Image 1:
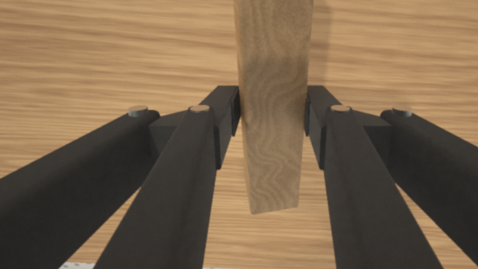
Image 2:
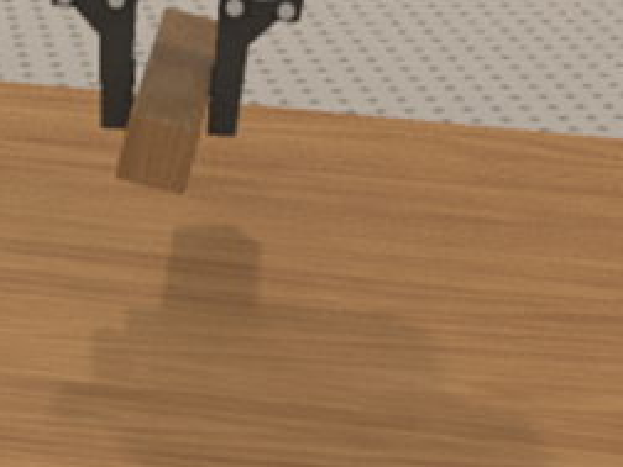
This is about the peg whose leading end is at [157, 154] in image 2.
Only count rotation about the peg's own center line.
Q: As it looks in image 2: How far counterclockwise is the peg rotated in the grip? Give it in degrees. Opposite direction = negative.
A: -11
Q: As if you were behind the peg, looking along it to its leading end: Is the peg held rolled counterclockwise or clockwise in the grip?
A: counterclockwise
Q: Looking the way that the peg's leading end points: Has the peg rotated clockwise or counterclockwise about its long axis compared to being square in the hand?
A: counterclockwise
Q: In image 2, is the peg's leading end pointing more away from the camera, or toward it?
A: toward
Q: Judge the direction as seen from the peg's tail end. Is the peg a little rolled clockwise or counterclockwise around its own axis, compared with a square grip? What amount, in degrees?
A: counterclockwise, 11 degrees
